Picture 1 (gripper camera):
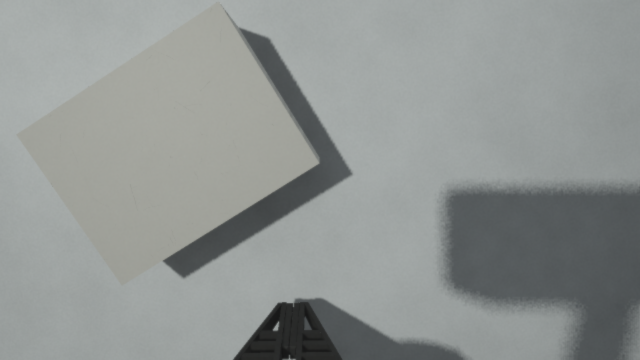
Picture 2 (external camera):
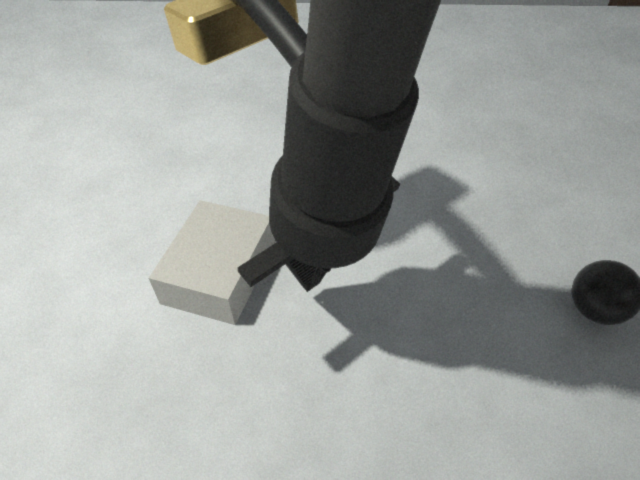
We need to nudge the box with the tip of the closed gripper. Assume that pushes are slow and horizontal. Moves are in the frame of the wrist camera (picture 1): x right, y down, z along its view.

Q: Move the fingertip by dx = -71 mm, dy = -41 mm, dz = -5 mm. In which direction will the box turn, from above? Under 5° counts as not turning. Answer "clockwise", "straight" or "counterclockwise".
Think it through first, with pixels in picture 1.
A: The push goes from [293, 308] to [84, 193].
In picture 1, it goes mostly left.
The center of mass is at [184, 147].
The push's line passes below the center of mass.
Pushing left, below the center of mass, turns it clockwise.
Answer: clockwise
